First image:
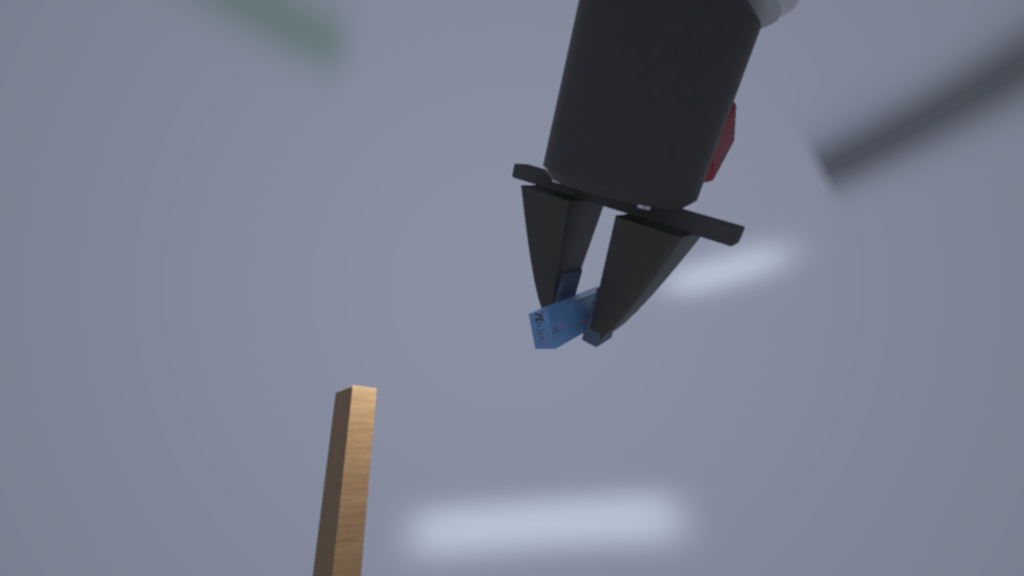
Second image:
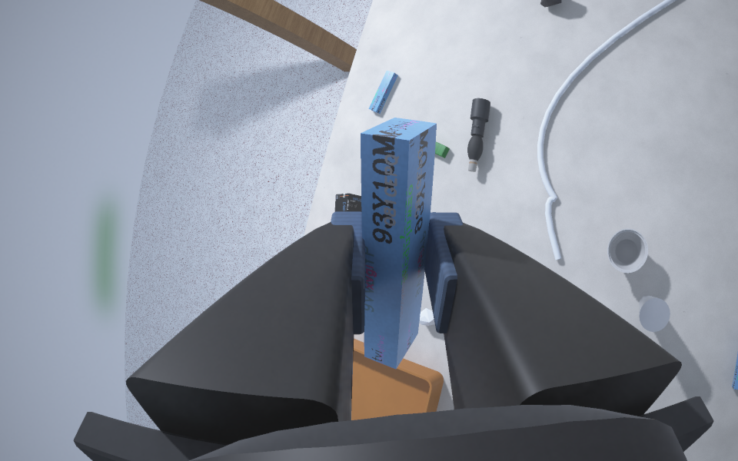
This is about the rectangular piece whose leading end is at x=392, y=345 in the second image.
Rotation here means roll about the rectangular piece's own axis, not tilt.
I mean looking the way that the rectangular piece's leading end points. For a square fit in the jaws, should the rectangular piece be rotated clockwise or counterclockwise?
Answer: Counterclockwise

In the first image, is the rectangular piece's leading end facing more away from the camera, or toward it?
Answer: Toward
